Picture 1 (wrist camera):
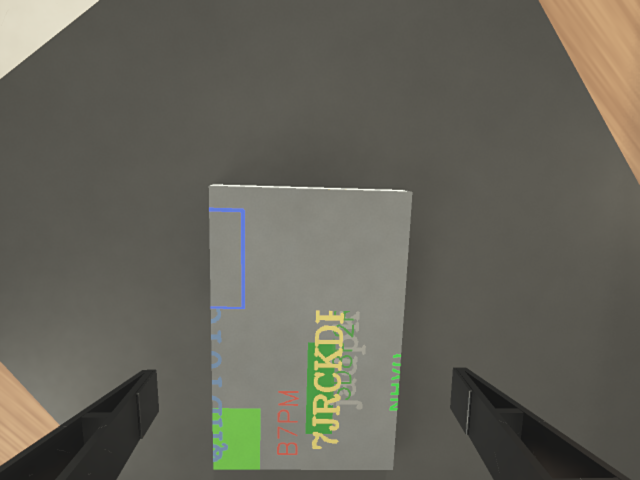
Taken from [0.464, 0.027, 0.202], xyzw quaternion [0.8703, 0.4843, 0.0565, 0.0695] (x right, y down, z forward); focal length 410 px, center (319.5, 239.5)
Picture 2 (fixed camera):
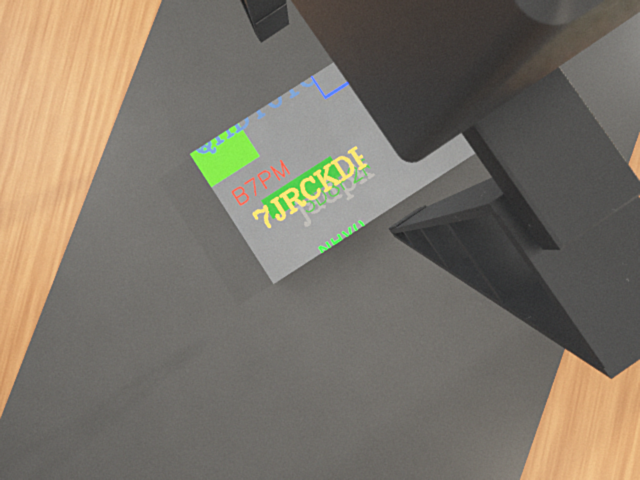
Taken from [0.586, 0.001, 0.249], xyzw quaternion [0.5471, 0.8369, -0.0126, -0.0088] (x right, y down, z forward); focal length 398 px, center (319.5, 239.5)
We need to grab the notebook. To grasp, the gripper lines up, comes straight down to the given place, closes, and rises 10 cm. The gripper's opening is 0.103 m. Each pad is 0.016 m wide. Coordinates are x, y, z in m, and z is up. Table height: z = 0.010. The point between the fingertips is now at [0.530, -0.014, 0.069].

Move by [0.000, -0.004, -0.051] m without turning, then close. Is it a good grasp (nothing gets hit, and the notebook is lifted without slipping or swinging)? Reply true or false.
true
